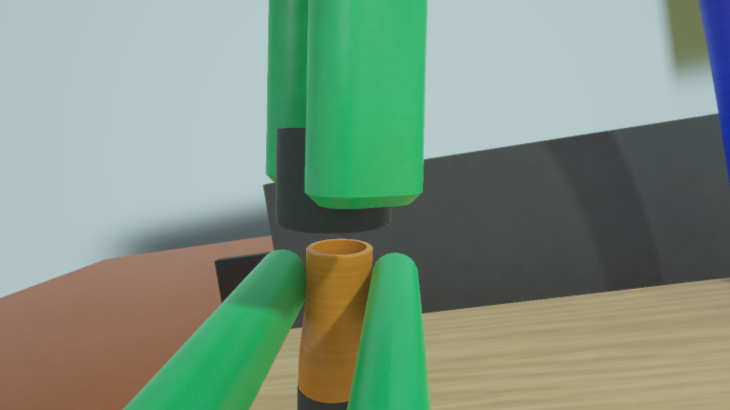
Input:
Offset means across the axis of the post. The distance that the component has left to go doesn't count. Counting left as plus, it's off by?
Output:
1 mm
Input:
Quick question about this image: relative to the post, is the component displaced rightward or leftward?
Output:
It's displaced leftward.
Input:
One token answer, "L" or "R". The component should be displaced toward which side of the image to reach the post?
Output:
R
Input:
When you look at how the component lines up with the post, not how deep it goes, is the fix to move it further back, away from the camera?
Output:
Yes
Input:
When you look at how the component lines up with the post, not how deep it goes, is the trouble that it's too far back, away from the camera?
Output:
No
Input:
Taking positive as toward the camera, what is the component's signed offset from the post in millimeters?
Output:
+29 mm
